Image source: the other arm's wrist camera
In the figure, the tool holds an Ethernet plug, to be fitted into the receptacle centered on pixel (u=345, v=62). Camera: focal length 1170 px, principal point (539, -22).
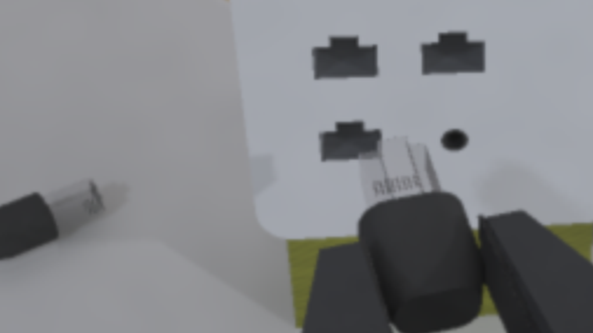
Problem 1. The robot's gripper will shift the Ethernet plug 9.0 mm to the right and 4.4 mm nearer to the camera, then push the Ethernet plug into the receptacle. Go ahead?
No. That move goes the wrong way. Swing the Ethernet plug's back end 11.2° to the left and 2.1° nearer to the camera, pivoting on its tip. Move the Ethernet plug 9.0 mm to the left and 4.4 mm nearer to the camera. Then slide it straight in.
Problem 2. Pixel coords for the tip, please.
(392, 162)
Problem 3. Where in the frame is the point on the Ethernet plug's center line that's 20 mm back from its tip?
(416, 241)
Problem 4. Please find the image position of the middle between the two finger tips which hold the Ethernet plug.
(423, 255)
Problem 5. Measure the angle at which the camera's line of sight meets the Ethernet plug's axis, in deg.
41.2
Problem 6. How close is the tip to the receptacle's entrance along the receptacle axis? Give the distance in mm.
24.9 mm
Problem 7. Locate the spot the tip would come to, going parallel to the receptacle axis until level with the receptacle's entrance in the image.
(392, 82)
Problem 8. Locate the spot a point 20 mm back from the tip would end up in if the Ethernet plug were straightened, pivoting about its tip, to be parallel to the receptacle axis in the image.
(392, 239)
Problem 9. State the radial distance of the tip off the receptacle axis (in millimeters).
10.0
